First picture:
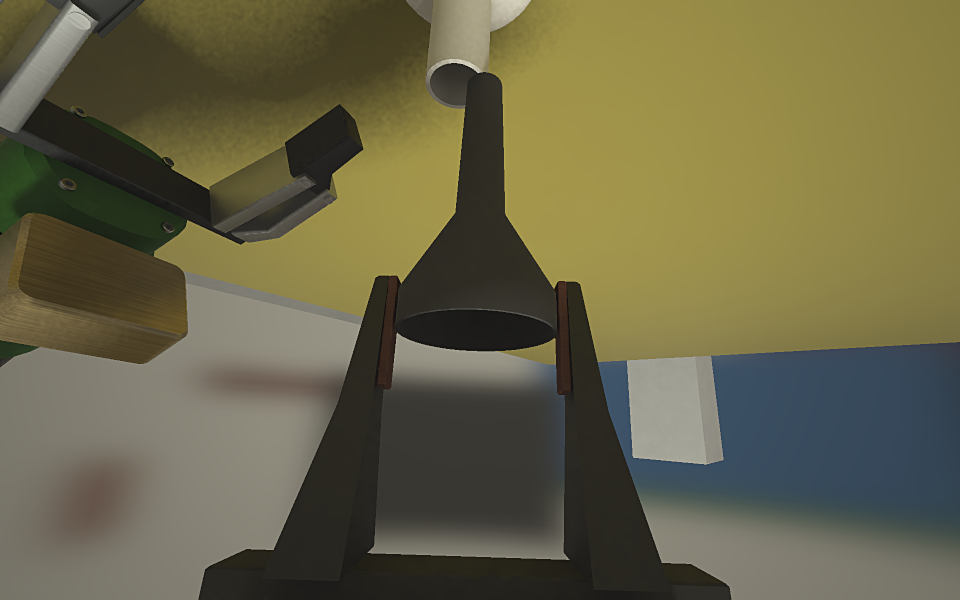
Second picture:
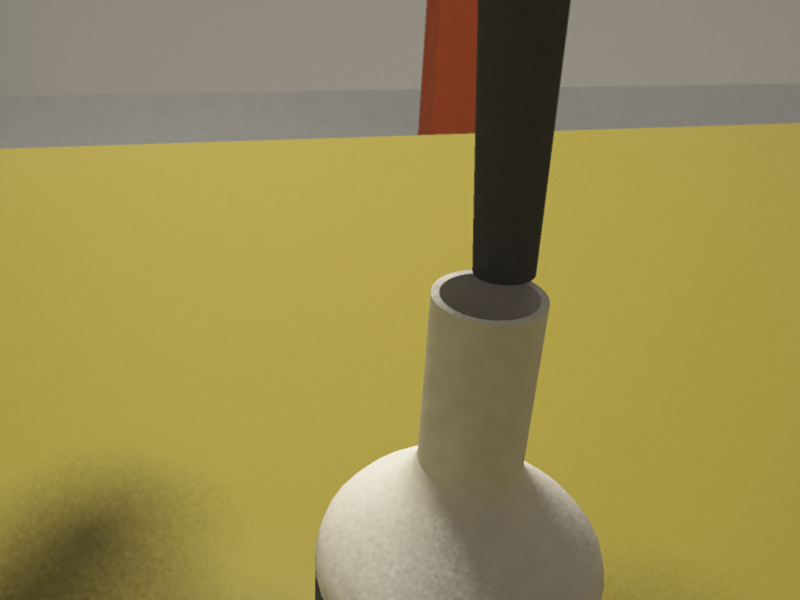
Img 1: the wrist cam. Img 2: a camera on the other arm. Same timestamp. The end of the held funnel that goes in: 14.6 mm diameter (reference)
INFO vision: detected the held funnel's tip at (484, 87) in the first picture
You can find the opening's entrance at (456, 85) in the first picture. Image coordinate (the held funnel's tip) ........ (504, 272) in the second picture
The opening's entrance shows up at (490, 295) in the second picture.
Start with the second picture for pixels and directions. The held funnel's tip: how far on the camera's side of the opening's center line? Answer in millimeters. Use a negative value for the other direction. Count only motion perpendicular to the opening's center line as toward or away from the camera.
-9.2
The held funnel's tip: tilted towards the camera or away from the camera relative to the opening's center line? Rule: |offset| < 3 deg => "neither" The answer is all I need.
neither
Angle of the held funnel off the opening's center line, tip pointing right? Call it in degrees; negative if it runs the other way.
3
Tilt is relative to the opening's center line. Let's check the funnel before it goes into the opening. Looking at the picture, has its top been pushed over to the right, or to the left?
Left
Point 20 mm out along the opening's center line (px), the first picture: (452, 136)
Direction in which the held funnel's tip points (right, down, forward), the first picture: [0.03, -0.94, 0.34]
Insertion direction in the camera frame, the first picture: [0.04, -0.96, 0.28]
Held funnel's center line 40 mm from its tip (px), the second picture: (520, 44)
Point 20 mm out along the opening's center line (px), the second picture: (503, 186)
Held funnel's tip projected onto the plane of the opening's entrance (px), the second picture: (503, 274)
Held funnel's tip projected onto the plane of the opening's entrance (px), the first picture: (484, 86)
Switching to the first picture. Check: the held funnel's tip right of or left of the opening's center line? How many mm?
Right, 9.4 mm
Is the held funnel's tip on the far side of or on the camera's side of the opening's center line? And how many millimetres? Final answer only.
Camera's side, 0.8 mm
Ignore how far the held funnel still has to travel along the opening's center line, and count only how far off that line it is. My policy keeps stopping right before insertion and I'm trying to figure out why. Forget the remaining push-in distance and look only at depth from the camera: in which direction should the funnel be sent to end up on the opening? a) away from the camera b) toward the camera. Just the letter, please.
a
